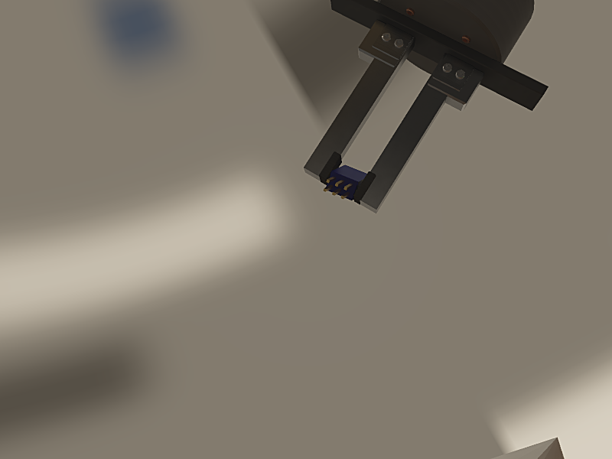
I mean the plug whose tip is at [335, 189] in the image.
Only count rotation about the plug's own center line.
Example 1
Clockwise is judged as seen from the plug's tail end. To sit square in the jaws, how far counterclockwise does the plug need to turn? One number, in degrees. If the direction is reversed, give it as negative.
8
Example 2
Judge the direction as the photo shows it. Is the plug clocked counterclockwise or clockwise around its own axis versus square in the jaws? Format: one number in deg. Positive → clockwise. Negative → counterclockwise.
-8
